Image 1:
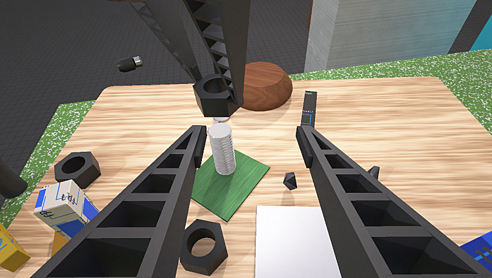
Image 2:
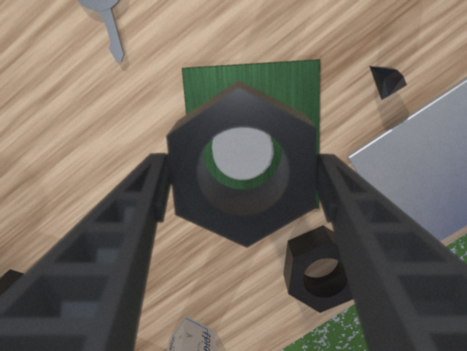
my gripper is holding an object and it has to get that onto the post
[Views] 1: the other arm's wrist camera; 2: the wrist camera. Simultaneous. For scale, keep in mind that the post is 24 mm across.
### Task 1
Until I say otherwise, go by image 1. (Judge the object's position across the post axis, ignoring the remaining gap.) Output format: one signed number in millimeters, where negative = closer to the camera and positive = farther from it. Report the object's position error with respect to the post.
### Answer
5.7

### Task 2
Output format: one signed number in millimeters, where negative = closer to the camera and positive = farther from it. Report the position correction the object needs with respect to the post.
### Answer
-5.7

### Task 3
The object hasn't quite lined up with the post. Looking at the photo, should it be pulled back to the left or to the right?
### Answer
It should be pulled back to the left.

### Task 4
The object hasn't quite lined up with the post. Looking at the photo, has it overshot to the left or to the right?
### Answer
It has overshot to the right.

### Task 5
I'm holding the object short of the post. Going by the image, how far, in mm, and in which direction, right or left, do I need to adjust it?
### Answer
4.4 mm, left
